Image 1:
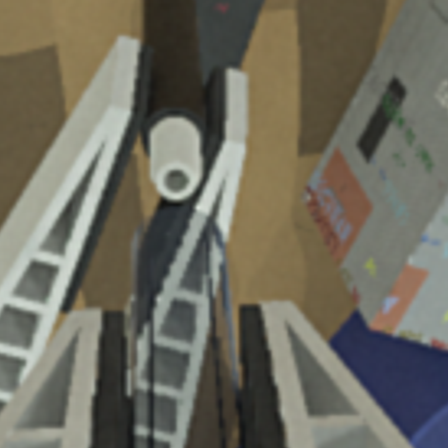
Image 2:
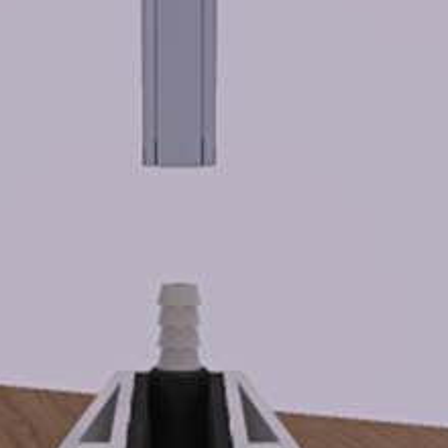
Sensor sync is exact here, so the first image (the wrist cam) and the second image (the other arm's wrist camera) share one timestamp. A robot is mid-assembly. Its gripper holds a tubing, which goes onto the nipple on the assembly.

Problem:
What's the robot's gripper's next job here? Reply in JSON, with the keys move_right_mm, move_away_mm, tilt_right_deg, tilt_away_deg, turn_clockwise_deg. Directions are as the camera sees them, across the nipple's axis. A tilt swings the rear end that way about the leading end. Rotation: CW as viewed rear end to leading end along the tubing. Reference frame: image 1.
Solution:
{"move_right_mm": 0.0, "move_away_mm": 0.0, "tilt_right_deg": 0, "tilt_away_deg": 0, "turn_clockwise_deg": 0}
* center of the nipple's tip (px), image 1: [176, 180]
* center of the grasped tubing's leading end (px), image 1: [178, 245]
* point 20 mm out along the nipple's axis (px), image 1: [179, 257]
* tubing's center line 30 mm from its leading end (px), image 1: [185, 392]
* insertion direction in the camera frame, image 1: [-0.04, -0.47, 0.88]
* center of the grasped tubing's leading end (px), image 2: [179, 166]
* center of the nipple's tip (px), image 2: [179, 283]
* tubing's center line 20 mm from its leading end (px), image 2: [179, 23]
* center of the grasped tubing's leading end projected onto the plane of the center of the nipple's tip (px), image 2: [179, 283]
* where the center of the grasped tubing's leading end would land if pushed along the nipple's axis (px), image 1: [176, 180]
